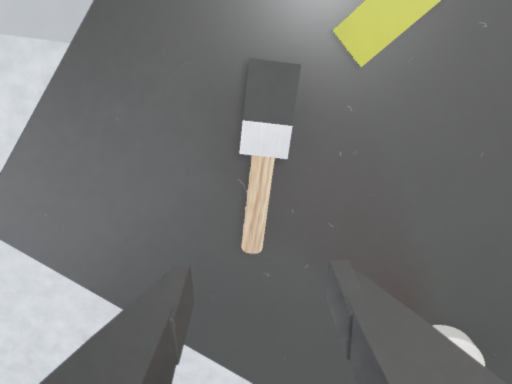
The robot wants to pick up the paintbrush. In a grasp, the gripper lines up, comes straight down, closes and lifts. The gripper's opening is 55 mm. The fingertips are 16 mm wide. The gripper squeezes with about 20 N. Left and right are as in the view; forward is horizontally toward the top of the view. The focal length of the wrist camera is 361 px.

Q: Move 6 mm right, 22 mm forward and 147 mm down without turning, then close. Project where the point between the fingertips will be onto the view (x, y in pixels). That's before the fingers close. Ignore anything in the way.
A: (264, 150)

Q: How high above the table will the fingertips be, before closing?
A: 17 mm

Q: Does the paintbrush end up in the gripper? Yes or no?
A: No
